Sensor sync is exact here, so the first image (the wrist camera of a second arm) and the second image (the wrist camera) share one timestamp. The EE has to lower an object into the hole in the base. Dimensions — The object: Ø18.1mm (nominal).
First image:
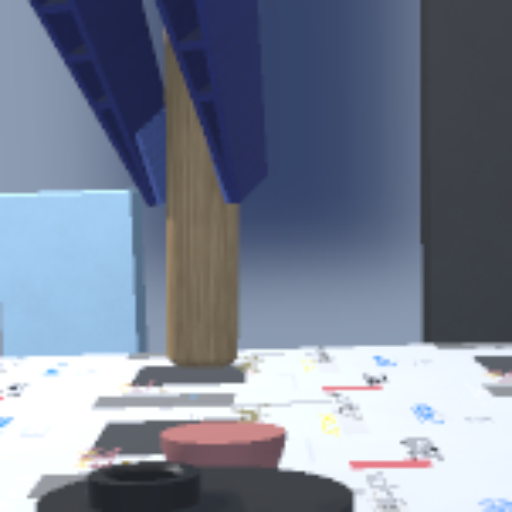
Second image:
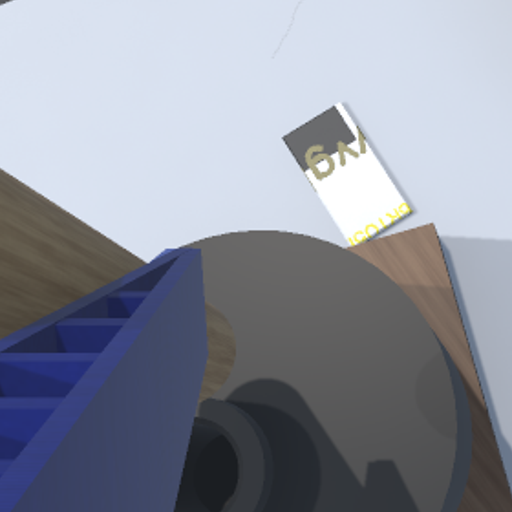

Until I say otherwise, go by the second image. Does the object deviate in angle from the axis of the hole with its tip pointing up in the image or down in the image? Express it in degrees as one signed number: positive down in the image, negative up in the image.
1
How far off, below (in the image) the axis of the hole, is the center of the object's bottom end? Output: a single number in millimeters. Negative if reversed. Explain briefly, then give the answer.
Tip at [183, 353], hole at [187, 473]
Gap along the axis ≈ 24.7 mm
Pushed straight in, it lands at [223, 367]
Its miss has a component of 111.7 px up in the image
Scale that way ≈ 5.56 px/mm
Offset = 111.7 / 5.56 = 20.1 mm
Final answer: -20.1
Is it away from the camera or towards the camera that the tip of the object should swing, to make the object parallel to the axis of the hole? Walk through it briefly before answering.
If it were straight, the object would be seen about 18° from end-on
It's seen about 16° from end-on
Its rear end leans 18 - 16 = 2° towards the camera, so its tip points away from the camera
Final answer: Towards
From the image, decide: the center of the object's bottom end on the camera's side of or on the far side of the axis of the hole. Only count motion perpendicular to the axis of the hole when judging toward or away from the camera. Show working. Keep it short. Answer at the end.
The second image: tip at [183, 353], hole at [187, 473]
The first image: tip at [202, 364], hole at [143, 472]
Let g be the gap along the axis, d the offset away from the second image's camera, and s the offset downward in the second image
s ≈ -20.1 mm
In the second image it looks 2.0 mm out along the axis: 0.29 g + 0.95 d + 0.15 s = 2.0
In the first image it looks 26.7 mm out along the axis: 0.98 g + 0.15 d - 0.14 s = 26.7
Solving: g = 24.7 mm, d = -2.3 mm
Final answer: Camera's side
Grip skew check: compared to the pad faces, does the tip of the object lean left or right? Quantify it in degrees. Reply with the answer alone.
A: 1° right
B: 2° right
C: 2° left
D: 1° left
C
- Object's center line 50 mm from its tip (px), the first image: [202, 162]
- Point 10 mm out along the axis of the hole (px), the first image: [142, 432]
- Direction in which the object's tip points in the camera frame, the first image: [0.00, 0.98, 0.20]
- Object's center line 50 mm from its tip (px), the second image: [76, 306]
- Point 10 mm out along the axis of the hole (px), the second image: [170, 473]
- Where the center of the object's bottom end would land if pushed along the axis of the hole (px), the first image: [205, 460]
